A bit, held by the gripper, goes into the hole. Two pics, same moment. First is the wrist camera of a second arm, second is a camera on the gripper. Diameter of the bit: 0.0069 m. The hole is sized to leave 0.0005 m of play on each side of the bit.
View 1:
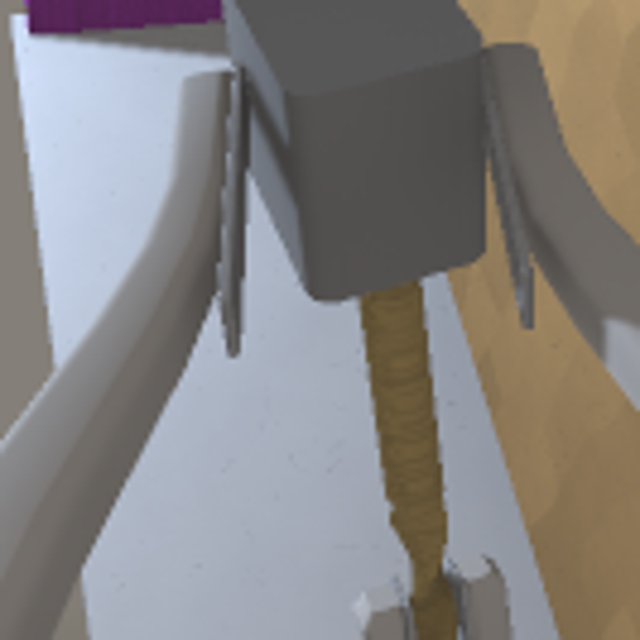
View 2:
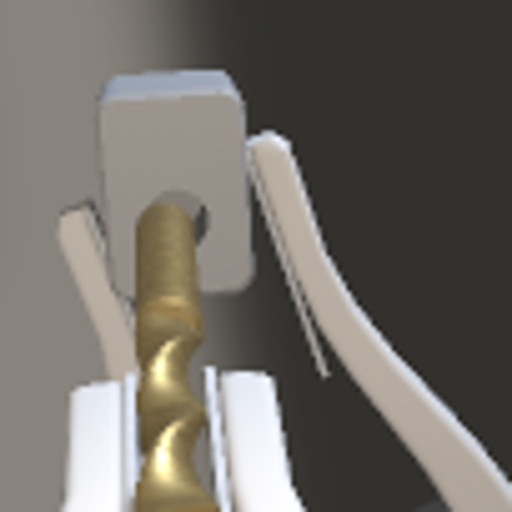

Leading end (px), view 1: [387, 276]
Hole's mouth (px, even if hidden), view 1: [371, 225]
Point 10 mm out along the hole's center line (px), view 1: [376, 295]
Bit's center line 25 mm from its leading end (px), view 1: [409, 449]
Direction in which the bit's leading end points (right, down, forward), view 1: [-0.10, -0.85, -0.51]
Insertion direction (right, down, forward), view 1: [-0.05, -0.79, -0.61]
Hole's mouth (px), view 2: [176, 221]
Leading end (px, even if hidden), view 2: [164, 229]
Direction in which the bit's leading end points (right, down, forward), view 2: [-0.04, -0.47, 0.88]
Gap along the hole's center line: 8.5 mm
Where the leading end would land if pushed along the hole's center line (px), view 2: [163, 216]
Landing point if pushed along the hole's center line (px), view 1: [383, 216]

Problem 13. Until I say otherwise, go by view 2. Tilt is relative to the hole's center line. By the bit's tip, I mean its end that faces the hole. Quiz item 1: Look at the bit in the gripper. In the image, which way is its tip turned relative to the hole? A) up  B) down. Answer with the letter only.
A

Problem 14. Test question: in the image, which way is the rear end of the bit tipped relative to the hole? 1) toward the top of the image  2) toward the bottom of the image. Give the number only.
2

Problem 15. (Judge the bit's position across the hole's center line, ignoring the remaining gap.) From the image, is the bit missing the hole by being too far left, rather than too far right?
Yes
